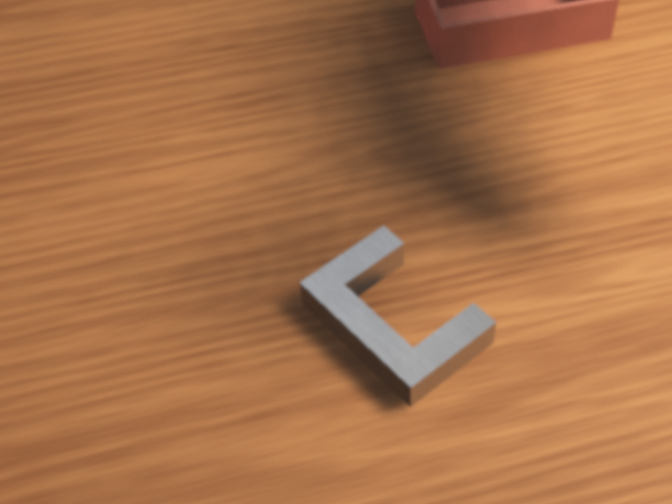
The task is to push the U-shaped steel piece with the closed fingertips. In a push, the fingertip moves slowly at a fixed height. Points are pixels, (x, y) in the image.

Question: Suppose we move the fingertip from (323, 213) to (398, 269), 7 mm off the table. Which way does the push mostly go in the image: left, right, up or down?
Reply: right

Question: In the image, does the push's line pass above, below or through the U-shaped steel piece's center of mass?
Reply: Above it

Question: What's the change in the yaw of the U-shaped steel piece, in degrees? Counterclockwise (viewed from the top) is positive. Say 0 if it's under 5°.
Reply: -29
